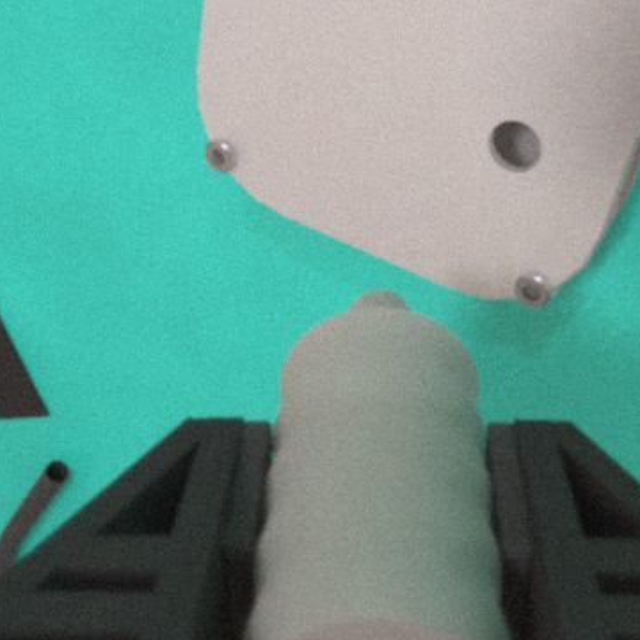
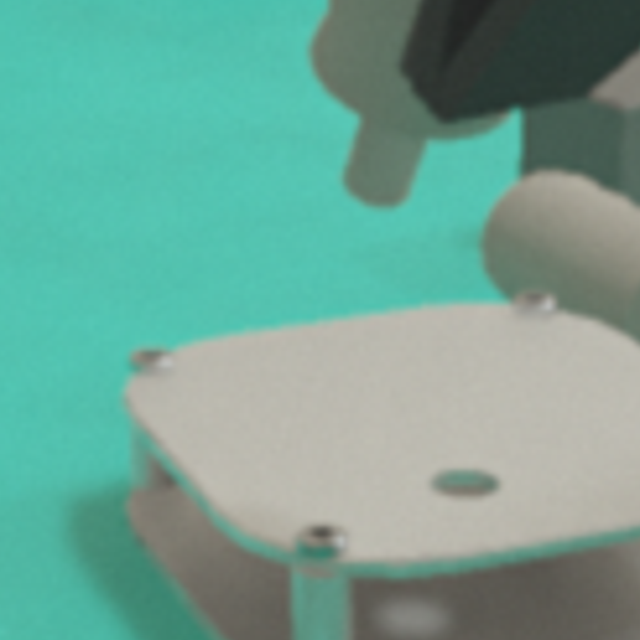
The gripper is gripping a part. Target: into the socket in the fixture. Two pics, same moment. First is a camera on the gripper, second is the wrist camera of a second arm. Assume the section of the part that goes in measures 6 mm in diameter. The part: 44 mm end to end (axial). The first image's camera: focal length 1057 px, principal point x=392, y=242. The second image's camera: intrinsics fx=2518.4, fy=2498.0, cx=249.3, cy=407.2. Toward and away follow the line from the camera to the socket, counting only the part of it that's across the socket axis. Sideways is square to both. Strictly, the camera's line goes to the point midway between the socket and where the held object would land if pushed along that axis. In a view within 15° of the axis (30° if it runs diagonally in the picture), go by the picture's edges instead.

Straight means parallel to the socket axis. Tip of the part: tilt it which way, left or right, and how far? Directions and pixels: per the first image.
21° to the right
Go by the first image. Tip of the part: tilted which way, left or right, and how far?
21° to the left
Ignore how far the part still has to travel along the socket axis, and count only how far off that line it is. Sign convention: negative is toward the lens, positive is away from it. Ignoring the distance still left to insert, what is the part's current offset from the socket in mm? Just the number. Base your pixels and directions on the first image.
8
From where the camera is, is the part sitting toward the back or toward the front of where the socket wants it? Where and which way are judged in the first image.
back
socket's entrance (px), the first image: x=514, y=146
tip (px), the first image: x=380, y=314
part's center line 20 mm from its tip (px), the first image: x=378, y=450
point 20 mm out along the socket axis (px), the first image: x=447, y=221
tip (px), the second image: x=375, y=186
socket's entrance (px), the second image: x=465, y=483
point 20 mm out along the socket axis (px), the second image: x=470, y=270
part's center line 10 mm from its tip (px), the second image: x=406, y=93
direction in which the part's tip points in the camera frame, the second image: [-0.22, 0.70, 0.68]
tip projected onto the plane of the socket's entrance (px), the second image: x=373, y=488
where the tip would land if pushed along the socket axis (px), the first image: x=481, y=198
